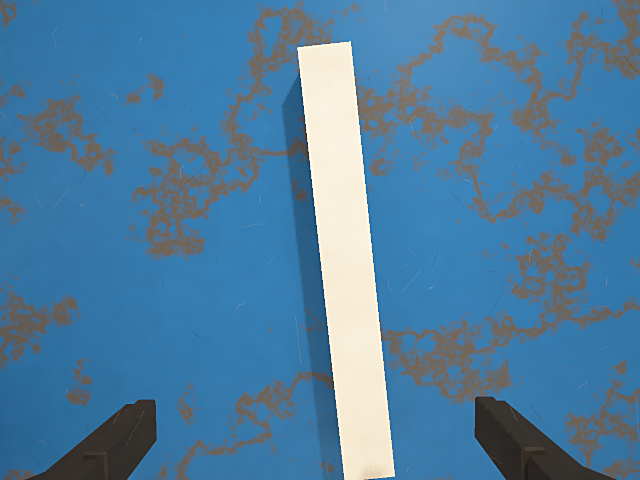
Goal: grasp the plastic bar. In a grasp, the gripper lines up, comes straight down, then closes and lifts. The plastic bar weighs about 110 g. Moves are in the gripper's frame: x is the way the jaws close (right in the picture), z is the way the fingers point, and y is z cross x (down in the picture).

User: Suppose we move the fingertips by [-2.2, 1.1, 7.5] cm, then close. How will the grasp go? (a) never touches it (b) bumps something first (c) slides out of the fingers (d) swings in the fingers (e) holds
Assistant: b

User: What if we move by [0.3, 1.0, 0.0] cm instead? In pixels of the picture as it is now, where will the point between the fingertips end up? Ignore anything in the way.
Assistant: [324, 451]

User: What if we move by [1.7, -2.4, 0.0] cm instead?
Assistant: [373, 338]
